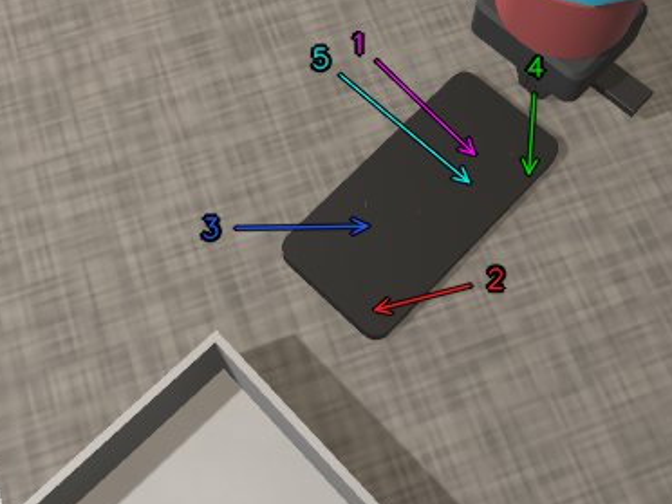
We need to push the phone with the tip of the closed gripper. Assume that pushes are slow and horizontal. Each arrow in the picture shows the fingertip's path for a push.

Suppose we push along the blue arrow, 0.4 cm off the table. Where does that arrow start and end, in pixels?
From (235, 228) to (366, 226)

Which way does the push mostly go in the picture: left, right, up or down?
right

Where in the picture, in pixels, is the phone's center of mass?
(422, 198)

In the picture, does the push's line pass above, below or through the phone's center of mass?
Below it

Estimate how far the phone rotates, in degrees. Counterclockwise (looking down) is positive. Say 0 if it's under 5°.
21
